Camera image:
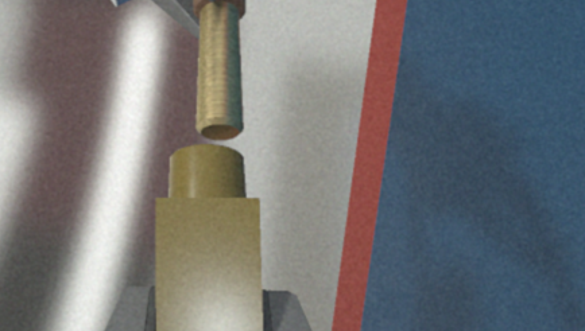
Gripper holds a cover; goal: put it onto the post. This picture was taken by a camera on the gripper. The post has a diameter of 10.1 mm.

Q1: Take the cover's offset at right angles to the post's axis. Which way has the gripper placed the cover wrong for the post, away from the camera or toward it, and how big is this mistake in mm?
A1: Away from the camera, 5.2 mm.
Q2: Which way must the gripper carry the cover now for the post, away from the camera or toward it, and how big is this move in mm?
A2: Toward the camera, 5.2 mm.
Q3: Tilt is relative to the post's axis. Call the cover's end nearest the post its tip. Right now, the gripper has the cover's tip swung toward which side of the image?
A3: Left
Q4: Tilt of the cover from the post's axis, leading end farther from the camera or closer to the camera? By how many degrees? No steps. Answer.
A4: 0.0 deg
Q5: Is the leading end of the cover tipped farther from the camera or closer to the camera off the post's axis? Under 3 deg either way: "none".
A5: none
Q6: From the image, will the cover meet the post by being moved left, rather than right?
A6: No
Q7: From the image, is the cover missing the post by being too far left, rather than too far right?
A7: Yes
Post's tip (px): (219, 132)
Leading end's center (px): (206, 158)
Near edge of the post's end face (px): (220, 124)
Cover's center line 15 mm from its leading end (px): (207, 235)
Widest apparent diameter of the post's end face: 38 px
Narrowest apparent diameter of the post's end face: 16 px
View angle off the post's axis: 65.2 deg
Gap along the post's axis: 3.6 mm
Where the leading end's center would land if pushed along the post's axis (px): (207, 142)
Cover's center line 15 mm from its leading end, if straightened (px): (205, 235)
